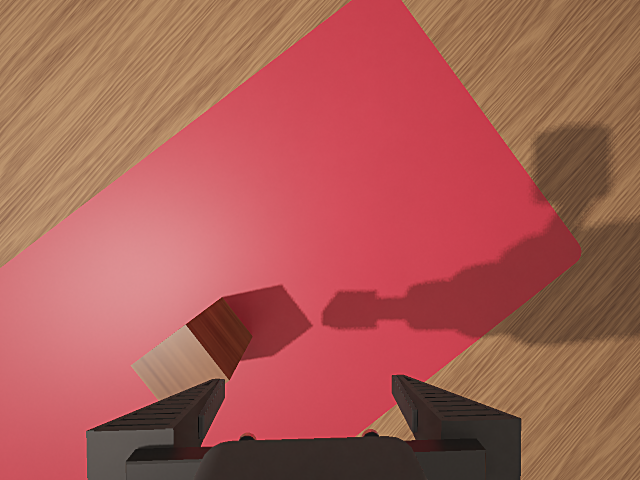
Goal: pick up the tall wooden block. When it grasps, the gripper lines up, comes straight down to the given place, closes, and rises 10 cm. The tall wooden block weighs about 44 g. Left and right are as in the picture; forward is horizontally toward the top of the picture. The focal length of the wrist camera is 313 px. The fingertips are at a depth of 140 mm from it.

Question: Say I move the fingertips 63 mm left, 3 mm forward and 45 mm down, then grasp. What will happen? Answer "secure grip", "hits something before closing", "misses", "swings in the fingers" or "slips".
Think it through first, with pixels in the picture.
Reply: Open fingertips: (135, 346) and (264, 343)
Their height above the table: 34 mm
Way in: clear.
The fingers overlap it by 31 mm from their tips.
Width at the pads: 45 mm
Once gripped, the pads press on it about 10° from head-on.
Weight: about 44 g
Center of mass: (202, 348), 4 mm horizontally from the middle of where it's gripped
The pads can hold that.
Answer: secure grip

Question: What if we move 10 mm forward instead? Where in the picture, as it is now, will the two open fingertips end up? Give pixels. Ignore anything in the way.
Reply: (225, 364) and (391, 360)

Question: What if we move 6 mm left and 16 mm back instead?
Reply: (211, 423) and (378, 419)

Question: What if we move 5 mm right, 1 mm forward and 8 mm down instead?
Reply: (240, 375) and (396, 372)

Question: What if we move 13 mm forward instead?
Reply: (225, 359) and (391, 355)
